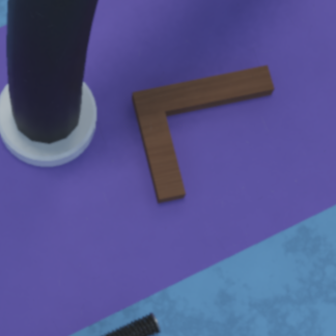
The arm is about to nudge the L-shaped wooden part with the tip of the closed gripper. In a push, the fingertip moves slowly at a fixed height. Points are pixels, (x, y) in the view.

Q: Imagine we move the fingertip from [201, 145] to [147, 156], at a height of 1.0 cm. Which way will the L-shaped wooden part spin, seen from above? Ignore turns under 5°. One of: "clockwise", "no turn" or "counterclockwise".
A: clockwise
